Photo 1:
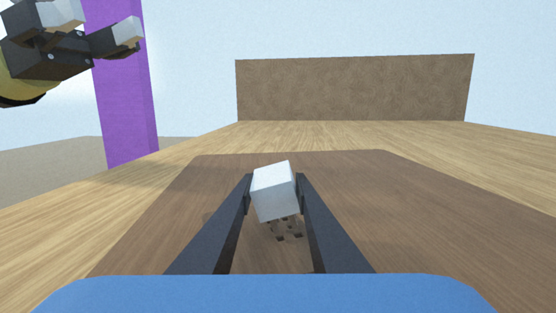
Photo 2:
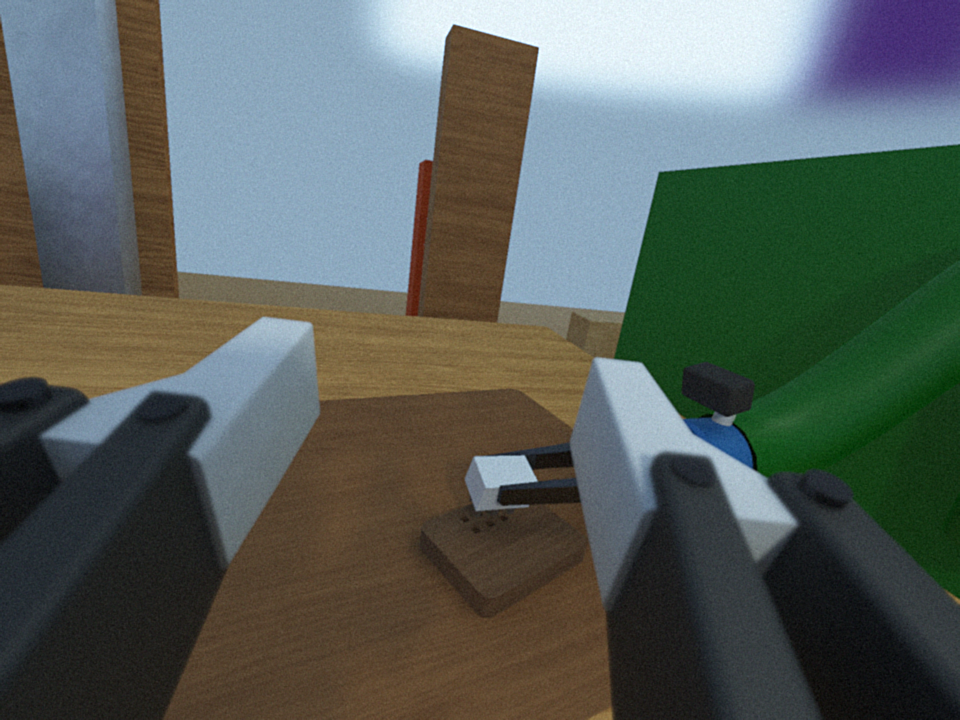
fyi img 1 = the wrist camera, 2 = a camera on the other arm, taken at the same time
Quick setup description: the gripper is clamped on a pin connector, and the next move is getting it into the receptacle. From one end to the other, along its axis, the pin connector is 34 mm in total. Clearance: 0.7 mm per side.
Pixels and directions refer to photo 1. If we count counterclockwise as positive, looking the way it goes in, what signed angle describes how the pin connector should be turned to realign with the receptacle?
18°
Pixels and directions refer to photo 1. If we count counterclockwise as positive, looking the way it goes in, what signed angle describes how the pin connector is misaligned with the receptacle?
-18°
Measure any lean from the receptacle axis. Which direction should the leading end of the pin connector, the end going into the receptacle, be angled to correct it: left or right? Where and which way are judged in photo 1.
left
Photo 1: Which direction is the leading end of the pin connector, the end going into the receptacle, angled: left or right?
right
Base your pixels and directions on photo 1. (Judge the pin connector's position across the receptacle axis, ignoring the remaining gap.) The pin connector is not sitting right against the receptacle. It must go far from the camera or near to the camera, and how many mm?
Far from the camera, by 3.5 mm.
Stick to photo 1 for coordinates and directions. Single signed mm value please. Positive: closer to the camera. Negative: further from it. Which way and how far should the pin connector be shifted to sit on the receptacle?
-3.5
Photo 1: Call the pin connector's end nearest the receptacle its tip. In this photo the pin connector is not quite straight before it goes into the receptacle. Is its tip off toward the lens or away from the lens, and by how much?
Away from the lens, 4°
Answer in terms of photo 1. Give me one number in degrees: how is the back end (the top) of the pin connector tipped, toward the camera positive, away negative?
+4°
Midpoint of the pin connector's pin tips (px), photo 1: (285, 219)
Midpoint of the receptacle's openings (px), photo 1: (283, 227)
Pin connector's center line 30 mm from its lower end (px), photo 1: (272, 179)
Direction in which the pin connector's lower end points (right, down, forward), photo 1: [0.28, 0.92, 0.28]
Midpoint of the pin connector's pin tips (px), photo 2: (490, 505)
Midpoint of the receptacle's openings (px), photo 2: (484, 517)
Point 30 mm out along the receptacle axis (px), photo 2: (491, 478)
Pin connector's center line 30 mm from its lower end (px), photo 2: (504, 474)
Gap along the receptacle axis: 8.1 mm
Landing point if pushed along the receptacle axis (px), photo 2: (488, 515)
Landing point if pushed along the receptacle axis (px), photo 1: (285, 230)
